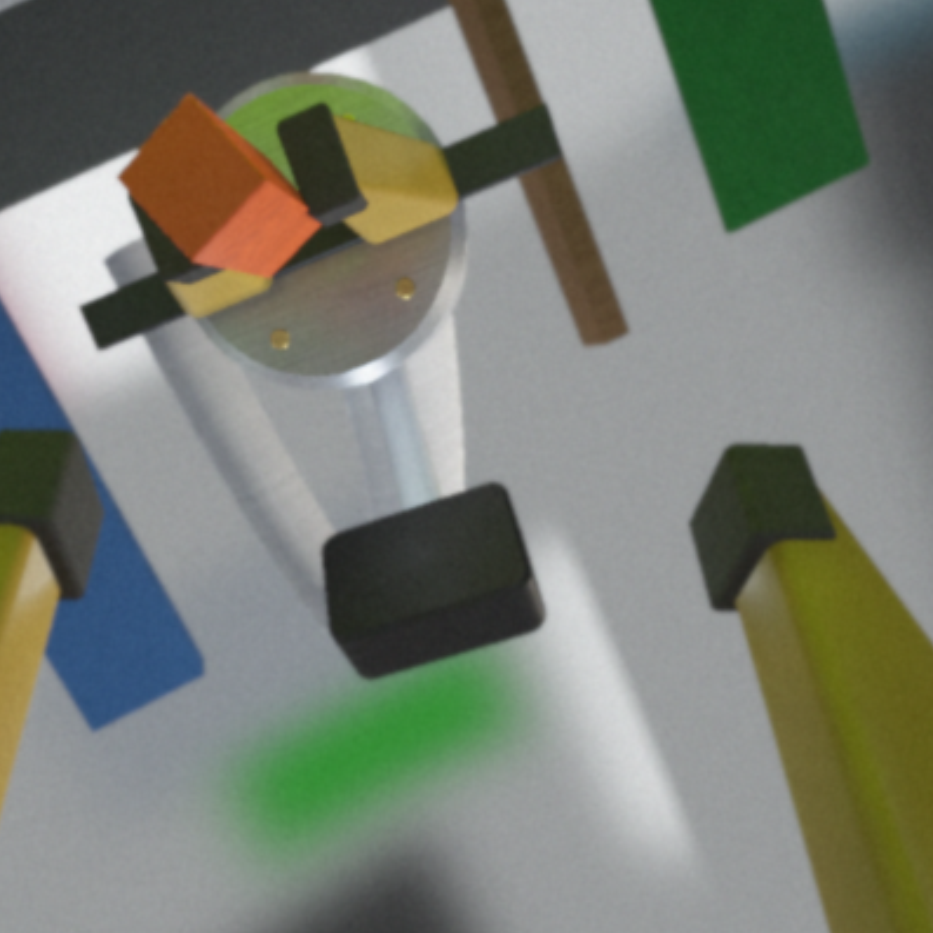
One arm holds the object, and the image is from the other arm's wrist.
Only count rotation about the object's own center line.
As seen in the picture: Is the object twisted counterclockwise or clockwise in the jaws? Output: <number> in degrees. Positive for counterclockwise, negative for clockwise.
22.0

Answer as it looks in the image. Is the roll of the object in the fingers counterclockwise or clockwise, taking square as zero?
counterclockwise
